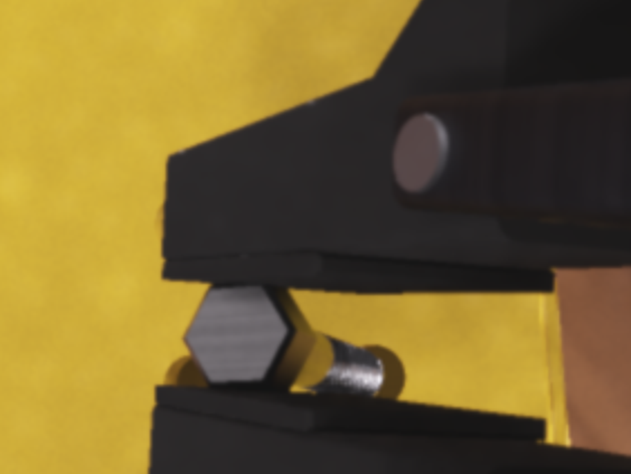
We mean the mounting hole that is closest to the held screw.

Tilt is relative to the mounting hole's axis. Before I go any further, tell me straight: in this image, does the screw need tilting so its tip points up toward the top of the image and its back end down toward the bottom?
Yes

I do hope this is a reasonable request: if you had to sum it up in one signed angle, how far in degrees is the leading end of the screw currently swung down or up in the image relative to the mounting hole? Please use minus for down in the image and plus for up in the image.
-7°

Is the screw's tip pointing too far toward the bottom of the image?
Yes

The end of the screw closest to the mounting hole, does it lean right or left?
It leans right.
